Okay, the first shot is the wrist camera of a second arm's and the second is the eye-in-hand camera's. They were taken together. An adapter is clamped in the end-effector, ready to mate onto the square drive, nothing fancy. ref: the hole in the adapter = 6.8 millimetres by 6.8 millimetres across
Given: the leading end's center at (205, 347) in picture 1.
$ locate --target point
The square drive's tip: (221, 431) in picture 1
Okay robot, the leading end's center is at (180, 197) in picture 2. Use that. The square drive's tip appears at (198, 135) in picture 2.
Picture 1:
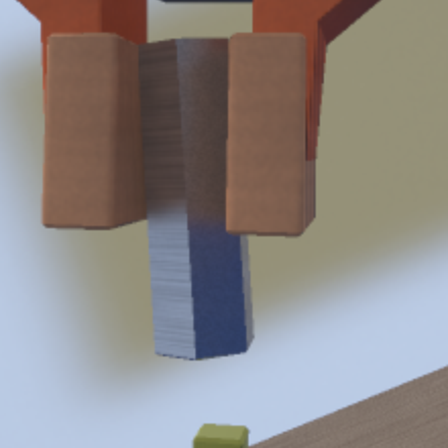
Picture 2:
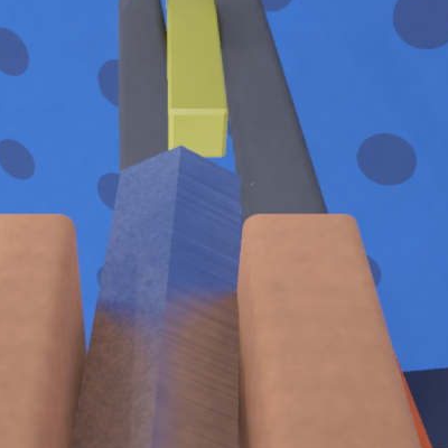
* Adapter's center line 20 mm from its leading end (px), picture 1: (196, 190)
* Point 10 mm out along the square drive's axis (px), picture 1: (223, 350)
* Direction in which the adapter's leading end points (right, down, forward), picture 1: [0.06, 1.00, -0.04]
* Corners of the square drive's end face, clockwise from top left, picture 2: (173, 114), (224, 114), (221, 156), (173, 156)
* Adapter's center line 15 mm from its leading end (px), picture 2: (169, 308)
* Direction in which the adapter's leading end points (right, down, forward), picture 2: [0.08, -0.69, 0.72]
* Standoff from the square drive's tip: 10.4 mm
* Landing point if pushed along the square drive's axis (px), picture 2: (178, 139)
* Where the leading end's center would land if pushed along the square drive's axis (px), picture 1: (203, 431)

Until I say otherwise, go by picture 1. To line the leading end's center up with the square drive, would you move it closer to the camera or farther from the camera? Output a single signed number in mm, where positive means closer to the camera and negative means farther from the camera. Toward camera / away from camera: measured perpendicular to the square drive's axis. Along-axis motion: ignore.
-0.1

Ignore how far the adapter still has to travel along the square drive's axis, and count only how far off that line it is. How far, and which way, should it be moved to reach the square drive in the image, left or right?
2.2 mm right

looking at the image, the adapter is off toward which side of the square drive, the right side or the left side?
the left side

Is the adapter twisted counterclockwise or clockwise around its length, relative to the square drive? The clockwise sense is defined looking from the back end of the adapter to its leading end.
Clockwise

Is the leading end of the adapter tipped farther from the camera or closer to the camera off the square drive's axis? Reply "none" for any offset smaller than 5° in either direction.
none

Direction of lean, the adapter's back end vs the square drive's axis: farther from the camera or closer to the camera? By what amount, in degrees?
1° closer

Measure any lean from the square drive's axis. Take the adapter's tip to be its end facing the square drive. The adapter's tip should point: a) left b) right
a

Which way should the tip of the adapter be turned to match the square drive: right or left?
Left
